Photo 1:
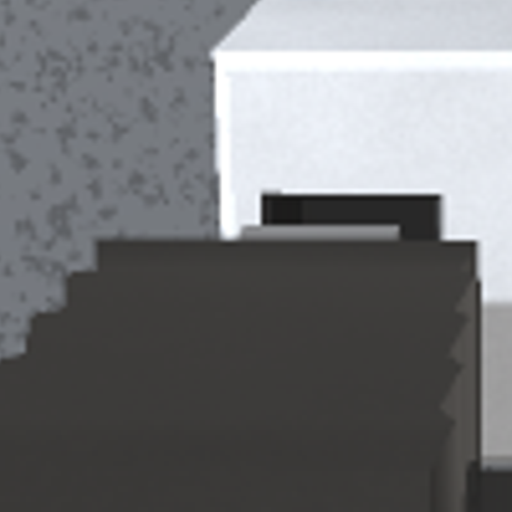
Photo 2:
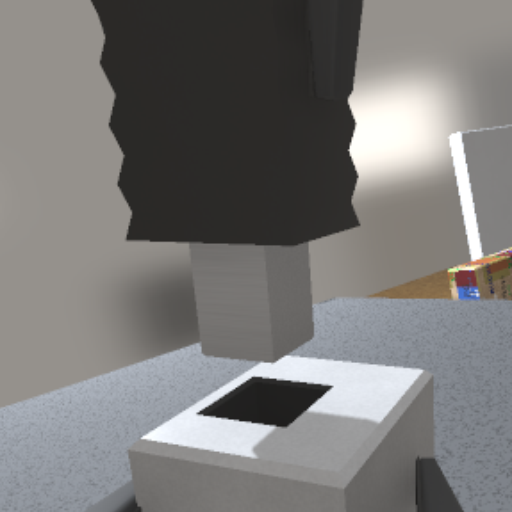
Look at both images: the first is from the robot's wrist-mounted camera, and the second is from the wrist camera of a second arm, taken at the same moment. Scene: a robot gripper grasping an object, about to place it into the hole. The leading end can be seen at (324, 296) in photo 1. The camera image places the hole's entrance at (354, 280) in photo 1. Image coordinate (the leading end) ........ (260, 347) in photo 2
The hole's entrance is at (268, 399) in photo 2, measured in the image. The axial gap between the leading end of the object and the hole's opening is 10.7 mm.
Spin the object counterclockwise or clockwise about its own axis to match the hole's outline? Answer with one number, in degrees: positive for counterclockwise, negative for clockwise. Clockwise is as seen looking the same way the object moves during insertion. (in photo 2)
0.0
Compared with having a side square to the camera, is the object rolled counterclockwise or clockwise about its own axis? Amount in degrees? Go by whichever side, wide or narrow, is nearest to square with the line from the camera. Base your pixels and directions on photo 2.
Clockwise, 34.1°
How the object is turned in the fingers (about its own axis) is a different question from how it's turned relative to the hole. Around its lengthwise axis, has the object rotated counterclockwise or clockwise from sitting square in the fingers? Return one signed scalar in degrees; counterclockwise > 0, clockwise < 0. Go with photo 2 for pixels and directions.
0.0
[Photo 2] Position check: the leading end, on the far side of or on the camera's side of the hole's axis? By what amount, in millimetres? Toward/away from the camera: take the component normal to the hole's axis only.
Far side, 2.7 mm
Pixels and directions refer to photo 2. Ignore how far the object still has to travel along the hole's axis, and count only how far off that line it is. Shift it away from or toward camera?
Toward
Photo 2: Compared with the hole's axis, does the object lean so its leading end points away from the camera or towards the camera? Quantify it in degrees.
Towards, 0.6°
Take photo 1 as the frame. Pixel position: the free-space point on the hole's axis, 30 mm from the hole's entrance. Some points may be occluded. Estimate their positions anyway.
(319, 386)
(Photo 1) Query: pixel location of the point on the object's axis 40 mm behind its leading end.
(262, 458)
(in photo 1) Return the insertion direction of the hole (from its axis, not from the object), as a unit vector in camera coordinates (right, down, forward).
[0.01, -0.24, 0.97]
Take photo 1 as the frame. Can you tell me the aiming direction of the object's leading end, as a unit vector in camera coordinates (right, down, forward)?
[0.01, -0.23, 0.97]
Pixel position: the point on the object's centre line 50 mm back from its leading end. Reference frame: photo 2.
(237, 90)
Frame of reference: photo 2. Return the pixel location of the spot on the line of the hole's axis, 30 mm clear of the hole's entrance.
(254, 257)
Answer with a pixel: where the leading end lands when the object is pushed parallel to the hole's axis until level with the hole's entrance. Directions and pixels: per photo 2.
(265, 394)
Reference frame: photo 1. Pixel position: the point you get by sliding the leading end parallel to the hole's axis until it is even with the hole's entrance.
(337, 263)
